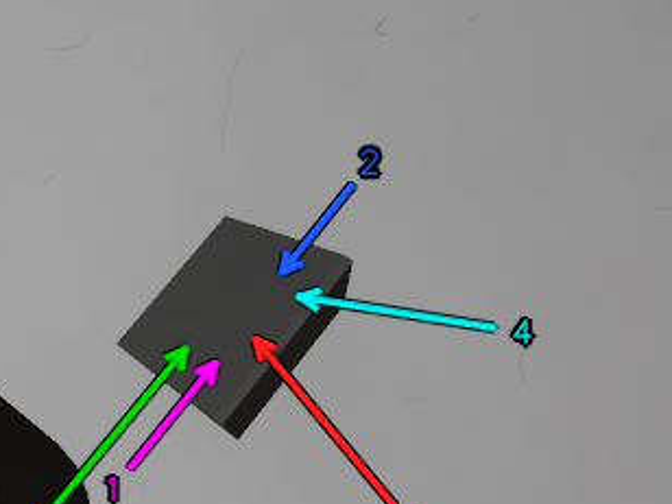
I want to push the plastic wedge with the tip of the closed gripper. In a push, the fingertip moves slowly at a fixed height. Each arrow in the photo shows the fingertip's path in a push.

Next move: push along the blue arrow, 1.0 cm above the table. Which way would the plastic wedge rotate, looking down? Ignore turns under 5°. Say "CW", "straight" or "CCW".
straight
